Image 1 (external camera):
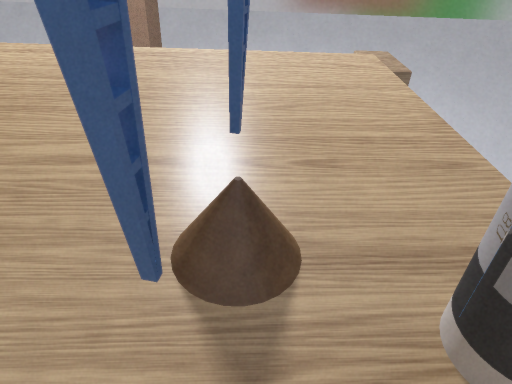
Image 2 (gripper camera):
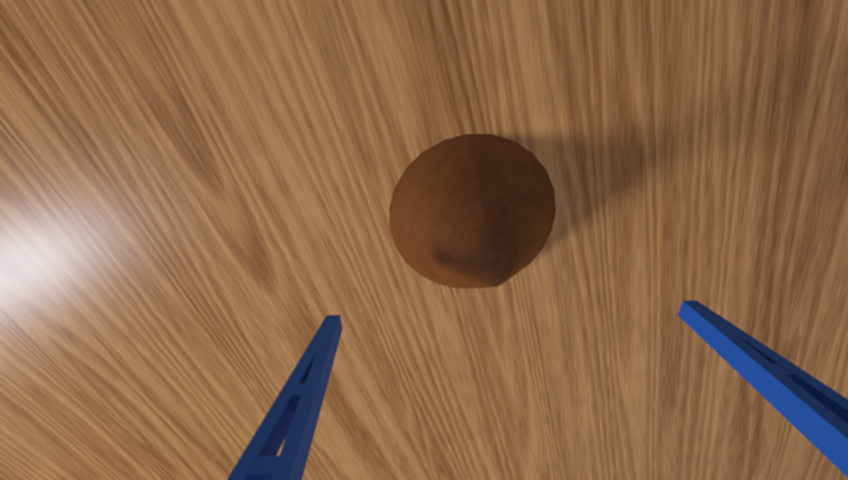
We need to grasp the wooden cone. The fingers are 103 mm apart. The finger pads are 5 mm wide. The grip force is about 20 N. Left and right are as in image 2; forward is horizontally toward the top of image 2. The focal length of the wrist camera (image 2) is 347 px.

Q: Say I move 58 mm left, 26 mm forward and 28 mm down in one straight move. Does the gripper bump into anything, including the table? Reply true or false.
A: true
